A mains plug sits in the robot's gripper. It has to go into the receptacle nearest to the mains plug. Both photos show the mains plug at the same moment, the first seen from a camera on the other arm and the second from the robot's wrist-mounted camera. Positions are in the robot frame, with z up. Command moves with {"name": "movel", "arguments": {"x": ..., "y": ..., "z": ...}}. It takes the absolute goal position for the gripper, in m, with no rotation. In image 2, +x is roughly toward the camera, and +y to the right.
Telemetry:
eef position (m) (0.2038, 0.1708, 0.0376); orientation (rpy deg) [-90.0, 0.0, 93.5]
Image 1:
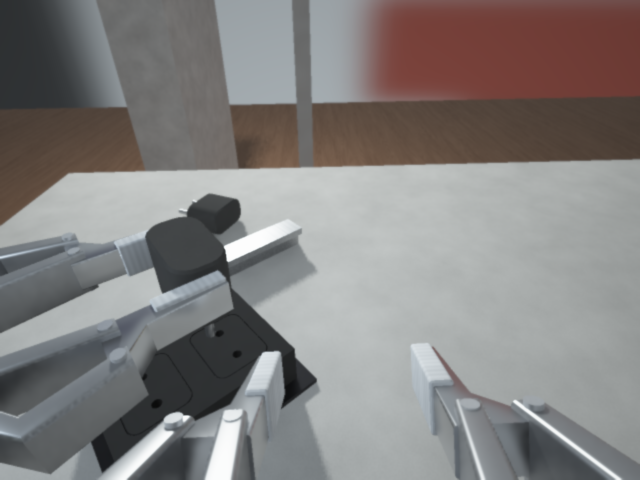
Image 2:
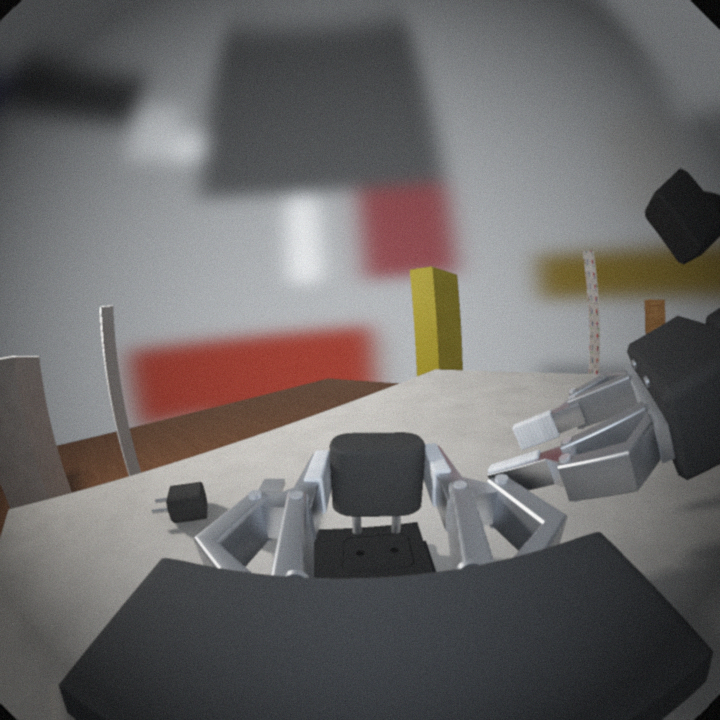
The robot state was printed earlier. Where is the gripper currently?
(0.2038, 0.1708, 0.0376)
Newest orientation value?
[-90.0, 0.0, 93.5]
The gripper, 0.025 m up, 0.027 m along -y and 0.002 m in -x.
{"name": "movel", "arguments": {"x": 0.2018, "y": 0.1438, "z": 0.0626}}
